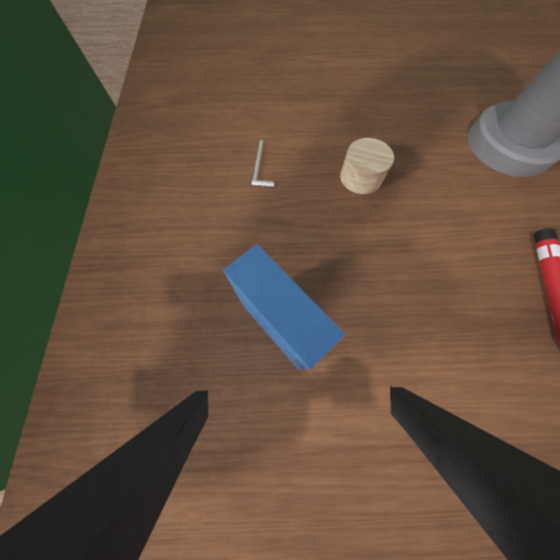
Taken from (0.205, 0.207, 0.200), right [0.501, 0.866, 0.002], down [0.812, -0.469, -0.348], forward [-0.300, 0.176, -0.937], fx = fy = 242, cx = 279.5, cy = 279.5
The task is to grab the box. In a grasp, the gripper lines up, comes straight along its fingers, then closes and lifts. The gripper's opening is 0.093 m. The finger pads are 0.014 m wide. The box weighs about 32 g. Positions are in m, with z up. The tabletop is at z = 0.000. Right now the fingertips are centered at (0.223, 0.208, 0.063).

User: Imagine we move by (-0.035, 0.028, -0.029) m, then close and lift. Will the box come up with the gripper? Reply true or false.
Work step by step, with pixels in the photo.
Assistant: Open fingertips: (236, 326) and (371, 323)
Their height above the table: 0.034 m
Way in: clear.
The fingers overlap it by 0.051 m from their tips.
Width at the pads: 0.043 m
Once gripped, the pads press on it head-on.
Weight: about 32 g
Center of mass: (280, 316)
The pads can hold that.
Answer: true

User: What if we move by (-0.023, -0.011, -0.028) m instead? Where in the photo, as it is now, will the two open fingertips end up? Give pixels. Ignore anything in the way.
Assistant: (189, 371) and (334, 369)

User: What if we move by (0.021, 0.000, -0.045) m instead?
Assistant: (240, 425) and (381, 423)

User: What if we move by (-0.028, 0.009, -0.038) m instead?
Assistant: (218, 350) and (351, 347)

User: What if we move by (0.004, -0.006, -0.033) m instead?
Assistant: (216, 407) and (363, 404)

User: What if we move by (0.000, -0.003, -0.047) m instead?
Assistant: (222, 397) and (356, 394)

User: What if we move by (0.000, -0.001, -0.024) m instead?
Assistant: (217, 398) and (372, 396)

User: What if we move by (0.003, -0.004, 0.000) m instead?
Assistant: (204, 413) and (388, 409)

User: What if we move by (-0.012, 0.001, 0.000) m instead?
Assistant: (200, 380) and (376, 377)
